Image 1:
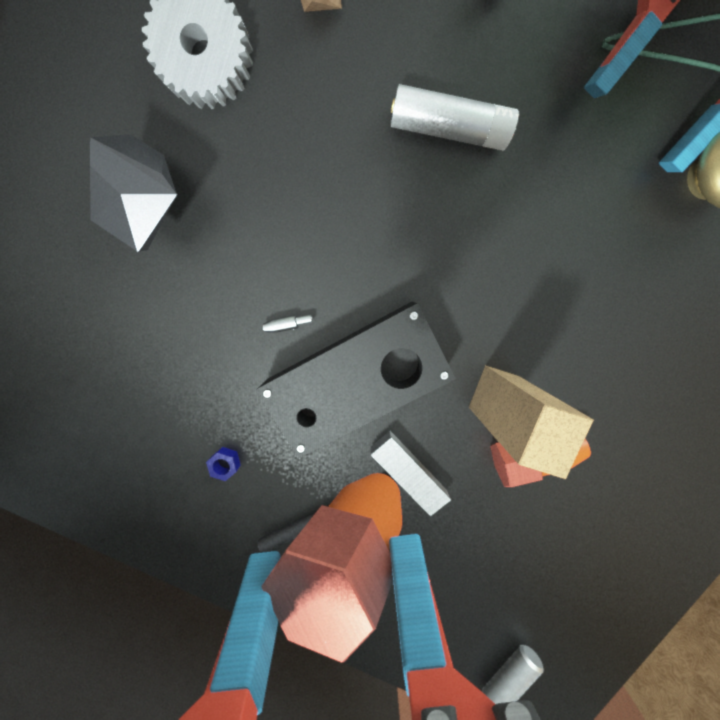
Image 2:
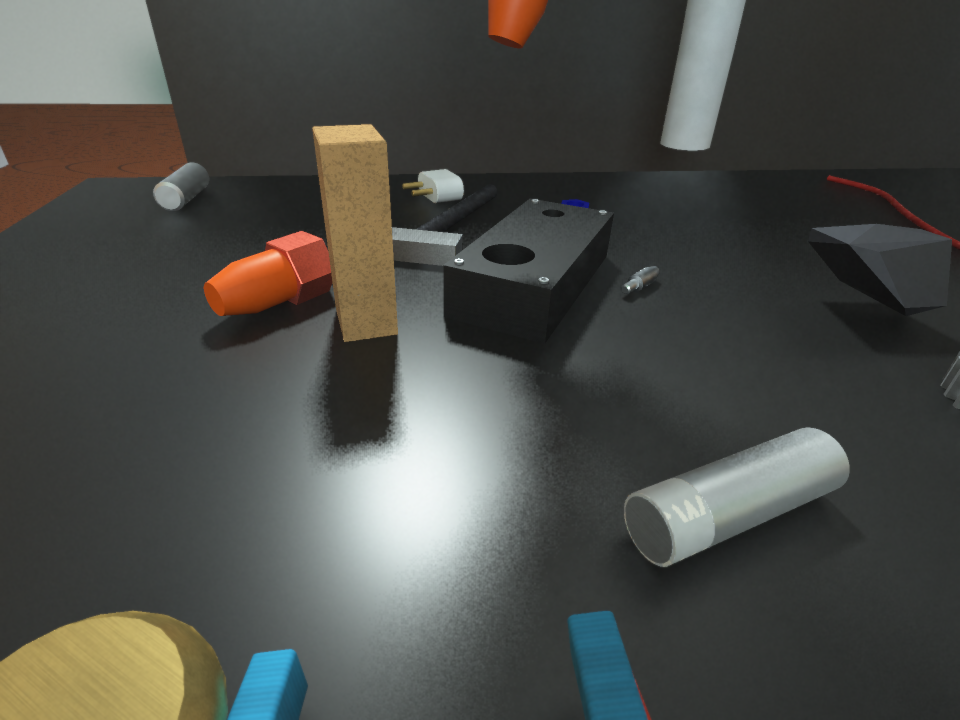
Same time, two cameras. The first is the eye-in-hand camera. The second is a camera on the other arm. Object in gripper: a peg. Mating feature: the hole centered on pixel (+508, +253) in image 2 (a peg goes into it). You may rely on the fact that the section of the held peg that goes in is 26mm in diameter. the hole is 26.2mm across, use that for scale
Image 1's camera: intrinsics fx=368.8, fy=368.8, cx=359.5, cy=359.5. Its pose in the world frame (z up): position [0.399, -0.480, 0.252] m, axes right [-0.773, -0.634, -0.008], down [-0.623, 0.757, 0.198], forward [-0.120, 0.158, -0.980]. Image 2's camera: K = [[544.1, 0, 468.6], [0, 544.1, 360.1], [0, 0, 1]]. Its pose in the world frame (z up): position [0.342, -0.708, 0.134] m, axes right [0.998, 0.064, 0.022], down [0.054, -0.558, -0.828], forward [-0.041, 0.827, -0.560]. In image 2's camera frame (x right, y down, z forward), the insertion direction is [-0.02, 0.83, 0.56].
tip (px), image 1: [380, 491]
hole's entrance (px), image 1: [401, 368]
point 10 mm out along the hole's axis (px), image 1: [403, 372]
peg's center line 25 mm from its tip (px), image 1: [358, 530]
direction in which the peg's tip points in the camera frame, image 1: [0.35, -0.20, 0.91]
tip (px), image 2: [505, 41]
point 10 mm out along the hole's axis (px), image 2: [509, 234]
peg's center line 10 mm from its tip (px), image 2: [512, 17]
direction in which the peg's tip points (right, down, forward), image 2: [-0.29, 0.89, 0.34]
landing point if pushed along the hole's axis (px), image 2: [495, 227]
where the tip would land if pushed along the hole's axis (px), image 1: [374, 416]
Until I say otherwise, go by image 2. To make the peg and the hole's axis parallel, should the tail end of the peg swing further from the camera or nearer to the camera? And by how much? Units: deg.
nearer, 14 deg
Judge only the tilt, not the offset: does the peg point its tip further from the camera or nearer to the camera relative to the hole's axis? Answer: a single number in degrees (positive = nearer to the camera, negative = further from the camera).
14
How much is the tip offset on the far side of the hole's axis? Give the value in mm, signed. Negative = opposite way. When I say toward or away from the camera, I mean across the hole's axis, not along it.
34.9
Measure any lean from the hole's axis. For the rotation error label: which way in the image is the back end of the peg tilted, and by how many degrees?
Right, 15°
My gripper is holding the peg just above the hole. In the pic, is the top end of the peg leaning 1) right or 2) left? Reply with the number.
1
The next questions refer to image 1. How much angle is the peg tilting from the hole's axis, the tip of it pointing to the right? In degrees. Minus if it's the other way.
20
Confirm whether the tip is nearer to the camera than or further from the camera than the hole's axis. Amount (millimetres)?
further, 26.7 mm
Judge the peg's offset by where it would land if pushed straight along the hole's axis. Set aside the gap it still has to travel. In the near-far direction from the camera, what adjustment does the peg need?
Move it nearer the camera.
